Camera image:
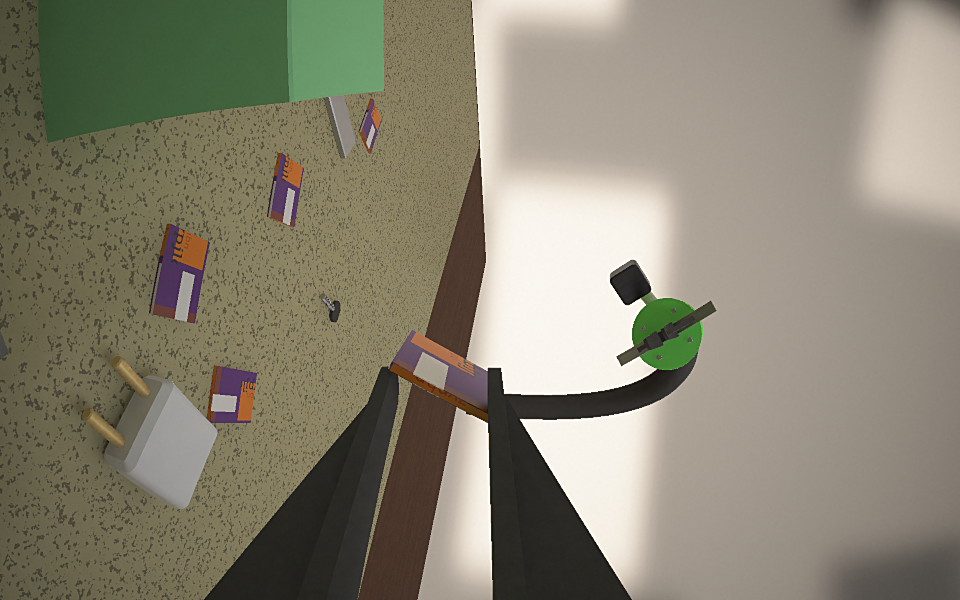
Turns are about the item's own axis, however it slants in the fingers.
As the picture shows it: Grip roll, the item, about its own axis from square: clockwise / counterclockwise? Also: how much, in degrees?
clockwise, 29°
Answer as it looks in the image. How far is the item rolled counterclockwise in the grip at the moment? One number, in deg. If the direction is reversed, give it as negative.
-29
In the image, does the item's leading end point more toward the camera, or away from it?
away
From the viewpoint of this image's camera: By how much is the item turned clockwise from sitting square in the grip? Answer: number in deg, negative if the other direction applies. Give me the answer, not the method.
29
